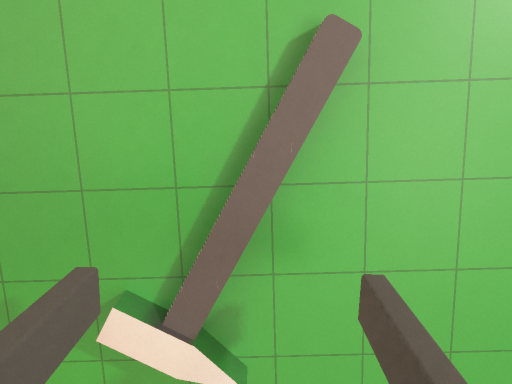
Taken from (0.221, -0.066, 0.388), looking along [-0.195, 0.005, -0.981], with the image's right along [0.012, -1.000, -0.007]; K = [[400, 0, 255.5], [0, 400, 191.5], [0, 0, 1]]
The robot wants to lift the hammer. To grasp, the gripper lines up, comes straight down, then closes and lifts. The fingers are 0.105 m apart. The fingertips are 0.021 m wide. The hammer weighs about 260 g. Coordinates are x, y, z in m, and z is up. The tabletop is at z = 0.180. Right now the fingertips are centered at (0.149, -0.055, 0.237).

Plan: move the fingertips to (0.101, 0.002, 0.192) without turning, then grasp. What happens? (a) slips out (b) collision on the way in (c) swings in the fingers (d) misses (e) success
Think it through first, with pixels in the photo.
Open fingertips: (33, 336) and (227, 341)
Their height above the table: 0.012 m
Way in: clear.
The fingers overlap it by 0.009 m from their tips.
Width at the pads: 0.056 m
Once gripped, the pads press on it about 15° from head-on.
Weight: about 260 g
Center of mass: (177, 322), 0.011 m horizontally from the middle of where it's gripped
The pads can hold that.
Answer: e

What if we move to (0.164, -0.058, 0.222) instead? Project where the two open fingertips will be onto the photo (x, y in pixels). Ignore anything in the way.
(118, 242) and (359, 249)

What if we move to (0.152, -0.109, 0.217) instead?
(236, 265) and (468, 271)
